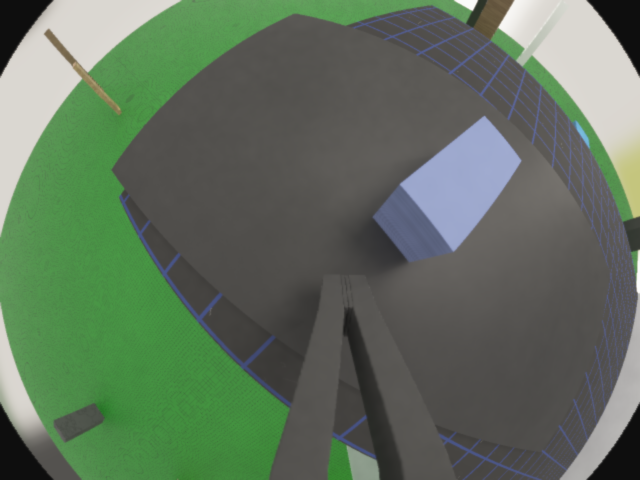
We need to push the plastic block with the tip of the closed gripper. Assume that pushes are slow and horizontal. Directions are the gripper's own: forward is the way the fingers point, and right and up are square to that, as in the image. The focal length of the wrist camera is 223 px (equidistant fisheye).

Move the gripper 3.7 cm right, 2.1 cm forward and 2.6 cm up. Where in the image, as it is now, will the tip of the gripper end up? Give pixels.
[411, 227]

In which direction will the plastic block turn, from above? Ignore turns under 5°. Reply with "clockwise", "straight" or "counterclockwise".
straight
